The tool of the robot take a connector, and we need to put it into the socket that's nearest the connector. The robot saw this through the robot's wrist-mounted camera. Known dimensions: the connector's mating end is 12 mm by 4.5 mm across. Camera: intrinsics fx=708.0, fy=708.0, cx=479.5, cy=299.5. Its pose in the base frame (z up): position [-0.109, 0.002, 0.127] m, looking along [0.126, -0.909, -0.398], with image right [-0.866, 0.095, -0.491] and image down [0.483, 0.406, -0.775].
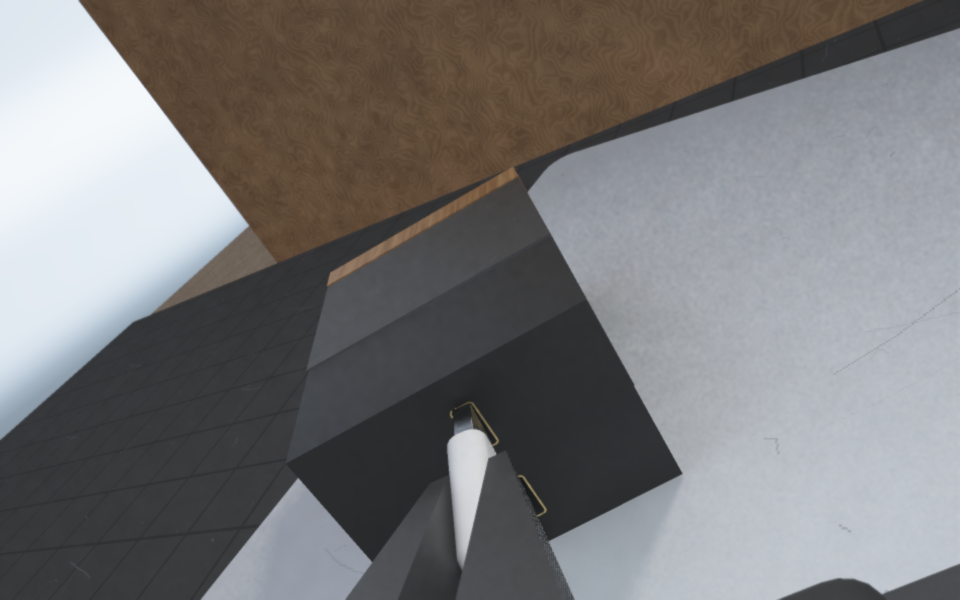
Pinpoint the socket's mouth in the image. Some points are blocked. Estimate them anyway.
(474, 427)

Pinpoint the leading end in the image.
(471, 426)

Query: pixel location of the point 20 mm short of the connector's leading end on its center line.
(479, 483)

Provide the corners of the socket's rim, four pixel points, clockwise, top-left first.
(450, 413), (470, 402), (497, 441), (478, 452)

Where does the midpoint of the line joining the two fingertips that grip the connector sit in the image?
(480, 488)

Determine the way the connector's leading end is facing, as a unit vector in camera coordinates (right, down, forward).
[-0.09, -0.41, 0.91]

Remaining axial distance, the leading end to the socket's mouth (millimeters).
1.5 mm

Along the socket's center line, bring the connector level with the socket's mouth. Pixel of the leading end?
(471, 422)

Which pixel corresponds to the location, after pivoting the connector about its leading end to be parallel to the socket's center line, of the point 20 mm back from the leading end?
(479, 483)

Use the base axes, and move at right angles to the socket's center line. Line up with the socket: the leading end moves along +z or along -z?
-z

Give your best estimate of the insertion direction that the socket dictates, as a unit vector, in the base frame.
[0.00, -1.00, 0.00]

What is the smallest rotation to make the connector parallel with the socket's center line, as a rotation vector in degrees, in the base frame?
[0, 0, 0]

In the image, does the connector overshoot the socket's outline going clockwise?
Yes.

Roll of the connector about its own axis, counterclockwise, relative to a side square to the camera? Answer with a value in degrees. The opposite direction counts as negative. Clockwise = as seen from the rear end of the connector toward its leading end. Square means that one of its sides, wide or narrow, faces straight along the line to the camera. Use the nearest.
18

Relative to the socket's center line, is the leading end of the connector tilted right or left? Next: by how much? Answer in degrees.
0 deg

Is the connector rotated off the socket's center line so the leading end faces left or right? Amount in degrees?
0 deg

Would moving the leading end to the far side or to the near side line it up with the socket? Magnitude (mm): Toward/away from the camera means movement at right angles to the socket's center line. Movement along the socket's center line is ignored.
far side, 1.5 mm

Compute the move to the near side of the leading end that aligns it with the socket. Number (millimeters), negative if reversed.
-1.5
